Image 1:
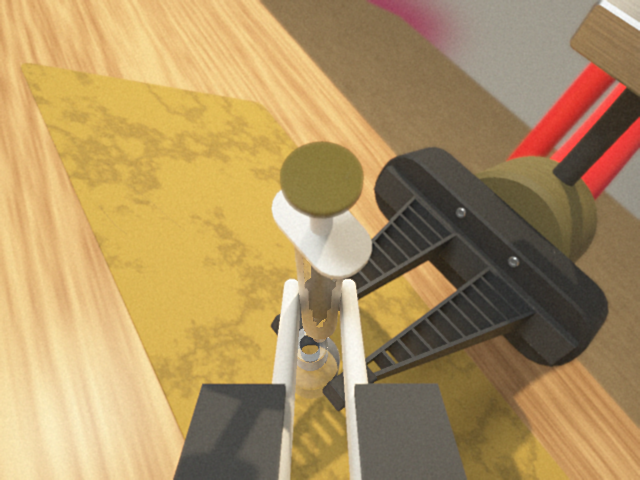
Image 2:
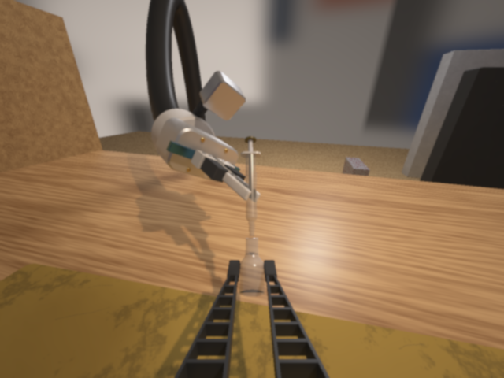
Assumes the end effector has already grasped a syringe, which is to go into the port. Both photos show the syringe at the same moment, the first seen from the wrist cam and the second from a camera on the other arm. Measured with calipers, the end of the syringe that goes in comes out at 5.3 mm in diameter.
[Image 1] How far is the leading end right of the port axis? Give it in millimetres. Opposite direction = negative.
2.9

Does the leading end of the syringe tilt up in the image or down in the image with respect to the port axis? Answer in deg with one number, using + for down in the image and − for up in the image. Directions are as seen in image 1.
-1

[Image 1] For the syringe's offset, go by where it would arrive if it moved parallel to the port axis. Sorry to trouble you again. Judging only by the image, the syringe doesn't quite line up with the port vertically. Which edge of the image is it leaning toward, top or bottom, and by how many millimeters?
Top, 2.2 mm

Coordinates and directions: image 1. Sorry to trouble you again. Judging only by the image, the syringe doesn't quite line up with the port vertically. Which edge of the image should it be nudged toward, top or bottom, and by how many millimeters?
Bottom, 2.2 mm
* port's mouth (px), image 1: (309, 344)
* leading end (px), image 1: (319, 335)
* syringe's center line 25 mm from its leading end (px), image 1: (319, 311)
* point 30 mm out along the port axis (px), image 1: (307, 314)
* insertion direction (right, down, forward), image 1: [0.00, 0.43, 0.90]
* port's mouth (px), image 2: (252, 238)
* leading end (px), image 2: (251, 236)
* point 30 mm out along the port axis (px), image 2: (252, 203)
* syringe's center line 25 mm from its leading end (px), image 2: (251, 206)
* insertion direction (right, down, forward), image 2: [0.00, 0.97, -0.24]
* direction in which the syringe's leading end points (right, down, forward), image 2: [0.02, 0.97, -0.25]
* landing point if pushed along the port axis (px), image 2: (251, 238)
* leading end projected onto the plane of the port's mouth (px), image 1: (319, 336)

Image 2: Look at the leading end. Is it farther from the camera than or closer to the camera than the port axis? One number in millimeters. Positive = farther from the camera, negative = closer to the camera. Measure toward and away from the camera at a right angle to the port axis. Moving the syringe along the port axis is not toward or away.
-3.7

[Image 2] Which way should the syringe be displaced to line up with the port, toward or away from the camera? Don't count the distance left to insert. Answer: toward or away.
away
